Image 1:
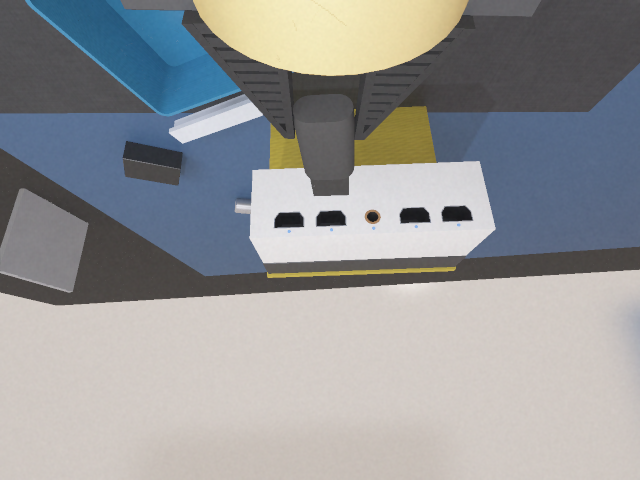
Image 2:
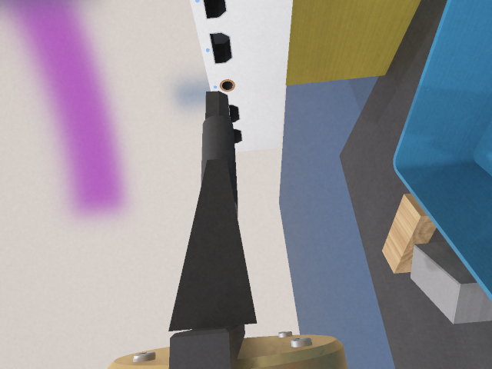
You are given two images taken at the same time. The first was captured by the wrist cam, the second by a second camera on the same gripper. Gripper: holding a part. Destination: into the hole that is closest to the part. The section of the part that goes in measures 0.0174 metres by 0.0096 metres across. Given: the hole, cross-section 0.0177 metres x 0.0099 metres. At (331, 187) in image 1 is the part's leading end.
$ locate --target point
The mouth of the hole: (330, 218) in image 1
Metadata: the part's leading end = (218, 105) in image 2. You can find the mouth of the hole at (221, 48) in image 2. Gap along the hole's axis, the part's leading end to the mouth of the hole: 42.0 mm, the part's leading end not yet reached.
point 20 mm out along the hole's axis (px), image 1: (331, 203)
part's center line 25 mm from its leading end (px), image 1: (328, 158)
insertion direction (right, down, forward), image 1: [0.02, 0.37, 0.93]
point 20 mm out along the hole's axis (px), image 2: (223, 73)
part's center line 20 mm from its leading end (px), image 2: (219, 137)
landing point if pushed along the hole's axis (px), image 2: (216, 48)
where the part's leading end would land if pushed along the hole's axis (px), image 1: (330, 222)
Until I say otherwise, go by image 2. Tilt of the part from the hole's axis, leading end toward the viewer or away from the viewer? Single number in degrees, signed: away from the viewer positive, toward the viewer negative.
+4
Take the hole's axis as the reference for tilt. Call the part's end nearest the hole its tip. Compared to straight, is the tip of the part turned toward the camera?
No
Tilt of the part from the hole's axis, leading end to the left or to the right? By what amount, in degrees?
1° right
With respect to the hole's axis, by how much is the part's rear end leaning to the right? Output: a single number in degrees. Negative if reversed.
-1
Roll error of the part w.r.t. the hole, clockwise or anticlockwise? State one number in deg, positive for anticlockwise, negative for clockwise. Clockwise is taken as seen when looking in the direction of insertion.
-3
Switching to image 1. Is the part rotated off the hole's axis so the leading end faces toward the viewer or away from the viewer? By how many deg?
1° away
